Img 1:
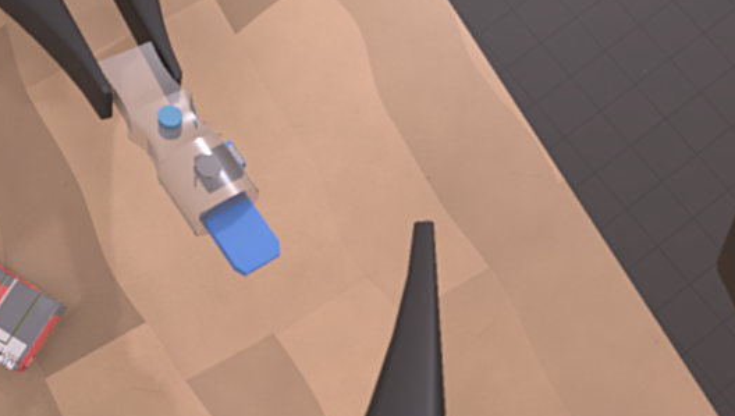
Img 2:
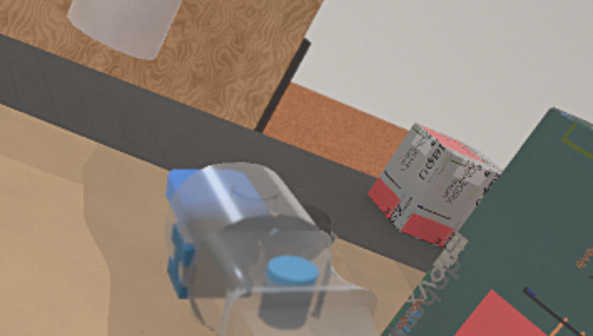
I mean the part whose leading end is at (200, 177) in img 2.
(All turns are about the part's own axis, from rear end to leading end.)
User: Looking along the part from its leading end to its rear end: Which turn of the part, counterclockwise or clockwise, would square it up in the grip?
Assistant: Clockwise
